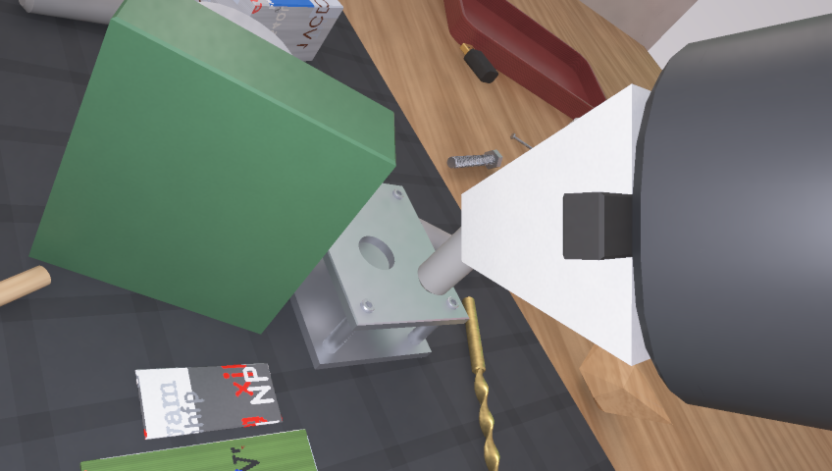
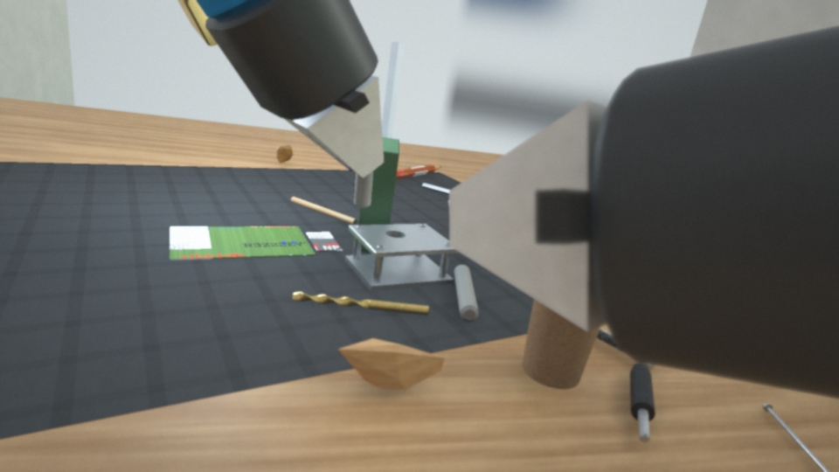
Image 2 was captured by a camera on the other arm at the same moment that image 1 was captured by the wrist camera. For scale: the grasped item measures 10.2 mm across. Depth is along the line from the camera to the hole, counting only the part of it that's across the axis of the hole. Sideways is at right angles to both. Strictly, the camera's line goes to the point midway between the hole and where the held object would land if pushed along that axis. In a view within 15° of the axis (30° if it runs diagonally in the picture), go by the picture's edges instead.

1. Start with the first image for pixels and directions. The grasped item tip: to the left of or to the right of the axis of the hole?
Right

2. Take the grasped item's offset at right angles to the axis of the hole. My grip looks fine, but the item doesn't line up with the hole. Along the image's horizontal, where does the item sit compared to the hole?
To the right of it.

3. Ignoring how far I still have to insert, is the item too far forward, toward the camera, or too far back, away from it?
It's too far forward.

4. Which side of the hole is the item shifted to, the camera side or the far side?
The camera side, 17 mm.
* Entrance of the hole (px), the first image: (376, 252)
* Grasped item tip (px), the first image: (428, 282)
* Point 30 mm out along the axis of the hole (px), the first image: (433, 188)
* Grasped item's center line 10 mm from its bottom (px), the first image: (451, 262)
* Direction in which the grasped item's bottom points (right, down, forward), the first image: [-0.58, 0.57, 0.58]
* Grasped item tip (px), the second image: (362, 206)
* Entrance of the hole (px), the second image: (395, 234)
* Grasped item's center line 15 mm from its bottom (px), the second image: (363, 182)
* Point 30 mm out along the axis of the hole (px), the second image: (402, 188)
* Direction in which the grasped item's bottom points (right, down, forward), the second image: [-0.11, 0.93, 0.35]
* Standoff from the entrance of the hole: 17 mm
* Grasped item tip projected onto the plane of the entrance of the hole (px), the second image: (359, 232)
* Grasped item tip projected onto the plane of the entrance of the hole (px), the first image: (394, 317)
